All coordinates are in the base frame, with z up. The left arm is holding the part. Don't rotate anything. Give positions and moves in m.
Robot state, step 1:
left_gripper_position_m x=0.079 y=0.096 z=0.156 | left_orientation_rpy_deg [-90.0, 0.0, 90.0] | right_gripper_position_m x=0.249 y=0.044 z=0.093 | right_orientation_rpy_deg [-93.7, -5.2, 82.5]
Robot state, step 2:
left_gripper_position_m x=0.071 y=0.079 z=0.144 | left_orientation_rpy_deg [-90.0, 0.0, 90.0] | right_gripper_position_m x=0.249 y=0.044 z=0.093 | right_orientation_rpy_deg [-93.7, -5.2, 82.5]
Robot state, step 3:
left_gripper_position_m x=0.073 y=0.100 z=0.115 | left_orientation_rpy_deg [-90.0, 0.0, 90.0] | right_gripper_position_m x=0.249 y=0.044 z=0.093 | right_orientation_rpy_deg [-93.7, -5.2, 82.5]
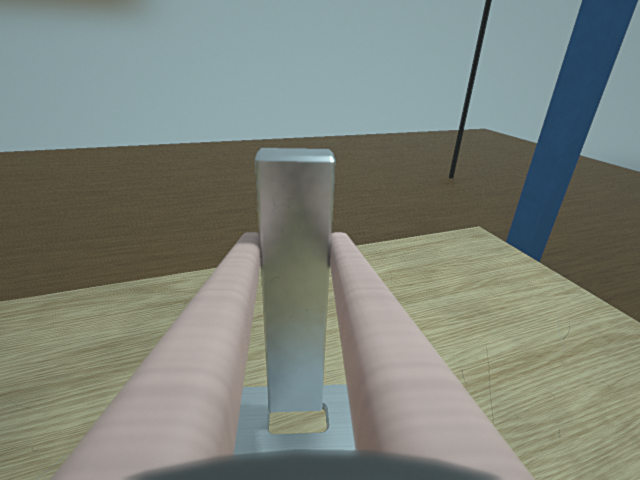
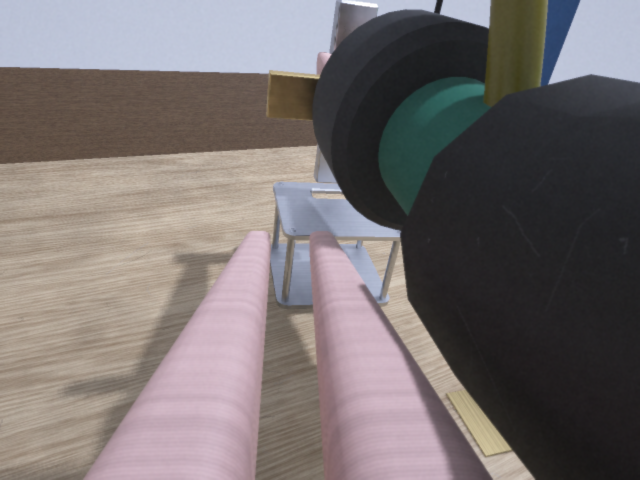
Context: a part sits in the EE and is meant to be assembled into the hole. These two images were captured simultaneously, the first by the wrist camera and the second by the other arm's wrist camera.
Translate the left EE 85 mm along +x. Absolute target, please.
x=0.158 y=0.100 z=0.115
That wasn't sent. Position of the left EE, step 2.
x=0.071 y=0.079 z=0.144
